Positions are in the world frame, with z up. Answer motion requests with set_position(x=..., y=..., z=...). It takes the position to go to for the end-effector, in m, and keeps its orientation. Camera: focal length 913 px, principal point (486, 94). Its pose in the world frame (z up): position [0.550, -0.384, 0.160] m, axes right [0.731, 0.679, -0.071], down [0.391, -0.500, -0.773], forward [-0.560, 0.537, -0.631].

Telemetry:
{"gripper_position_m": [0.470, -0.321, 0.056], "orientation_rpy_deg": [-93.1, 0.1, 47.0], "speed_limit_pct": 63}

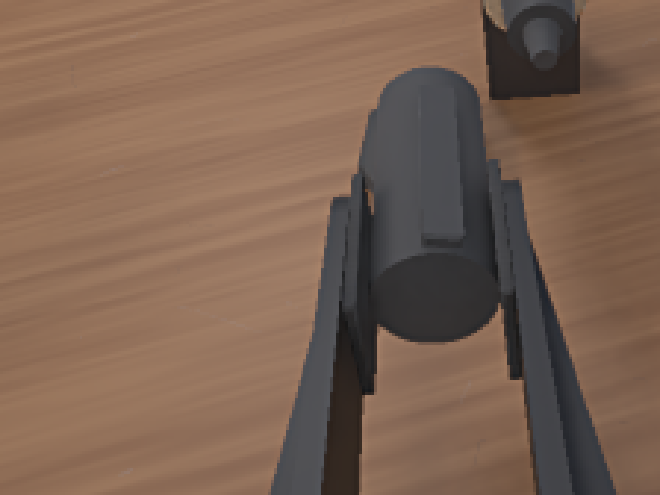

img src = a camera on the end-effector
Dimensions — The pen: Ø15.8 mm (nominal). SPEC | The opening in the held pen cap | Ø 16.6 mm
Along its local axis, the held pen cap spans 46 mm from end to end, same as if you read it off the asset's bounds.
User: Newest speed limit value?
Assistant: 63%
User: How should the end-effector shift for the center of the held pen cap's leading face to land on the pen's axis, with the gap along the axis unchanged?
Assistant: set_position(x=0.486, y=-0.305, z=0.055)
